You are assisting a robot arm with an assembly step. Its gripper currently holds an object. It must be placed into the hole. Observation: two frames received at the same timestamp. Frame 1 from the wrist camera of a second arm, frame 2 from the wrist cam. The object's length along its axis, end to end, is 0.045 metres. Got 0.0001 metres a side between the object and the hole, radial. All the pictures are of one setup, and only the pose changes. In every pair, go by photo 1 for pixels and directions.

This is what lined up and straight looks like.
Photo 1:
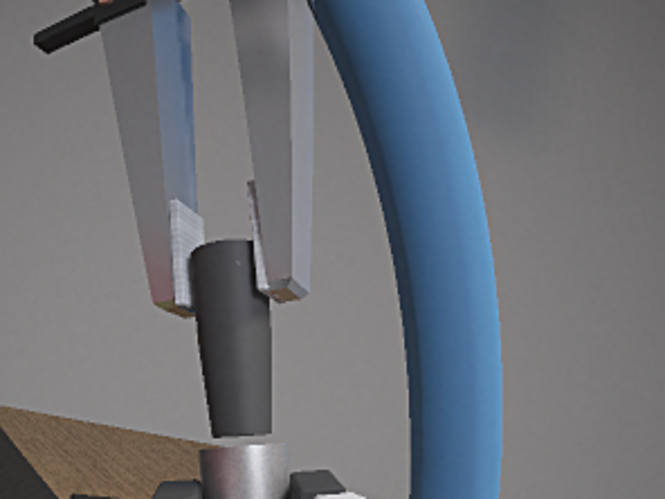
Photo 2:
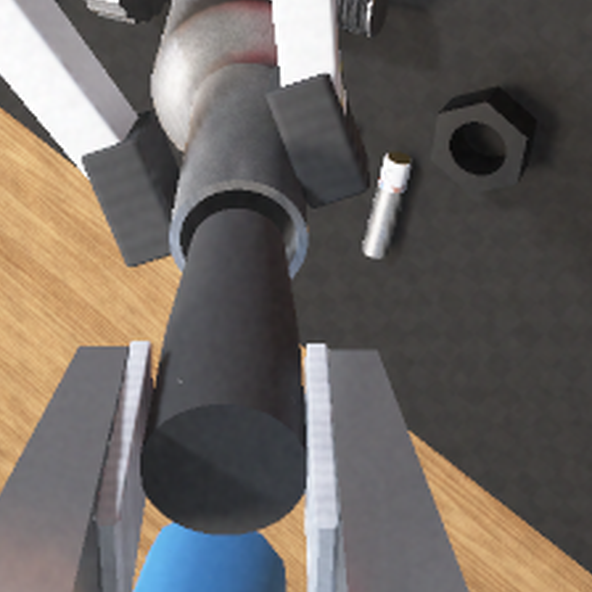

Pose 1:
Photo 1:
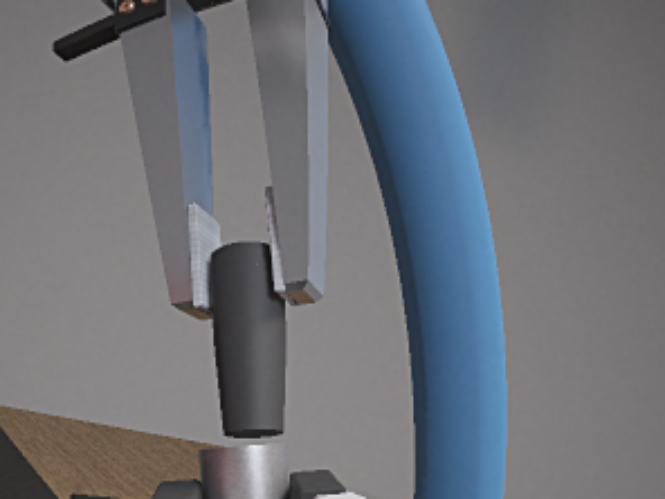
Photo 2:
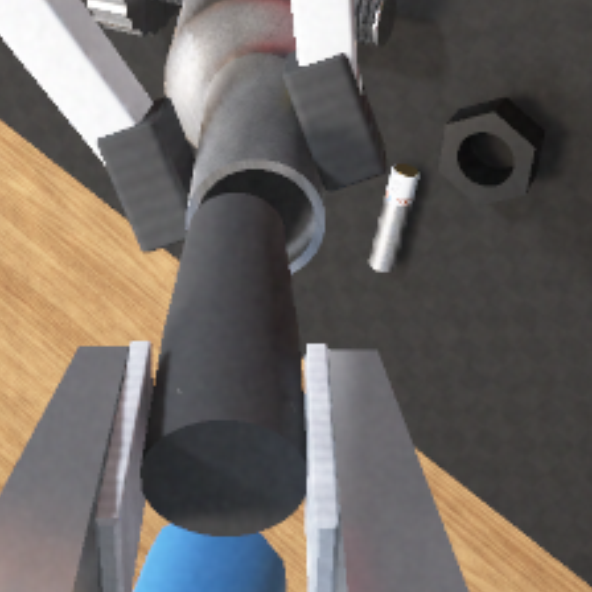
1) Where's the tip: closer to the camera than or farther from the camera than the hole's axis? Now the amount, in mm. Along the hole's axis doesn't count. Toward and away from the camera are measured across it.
closer, 0.8 mm
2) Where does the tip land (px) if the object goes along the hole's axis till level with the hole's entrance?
(254, 445)
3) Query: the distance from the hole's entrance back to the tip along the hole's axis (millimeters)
2.7 mm
